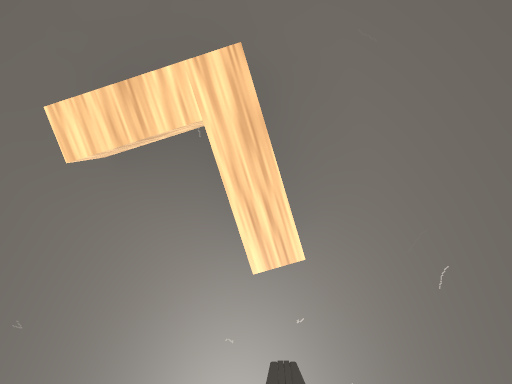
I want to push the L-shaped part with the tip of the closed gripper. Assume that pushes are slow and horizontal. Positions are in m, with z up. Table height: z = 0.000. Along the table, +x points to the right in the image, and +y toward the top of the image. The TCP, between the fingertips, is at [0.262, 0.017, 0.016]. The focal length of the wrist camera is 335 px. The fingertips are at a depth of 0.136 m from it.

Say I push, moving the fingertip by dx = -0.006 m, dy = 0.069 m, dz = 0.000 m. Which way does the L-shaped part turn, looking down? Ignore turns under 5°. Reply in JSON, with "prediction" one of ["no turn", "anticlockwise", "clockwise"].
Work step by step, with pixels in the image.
The push goes from [282, 374] to [268, 208].
In the image, it goes mostly up.
The center of mass is at [206, 144].
The push's line passes right of the center of mass.
Pushing up, right of the center of mass, turns it counterclockwise.
Answer: {"prediction": "anticlockwise"}
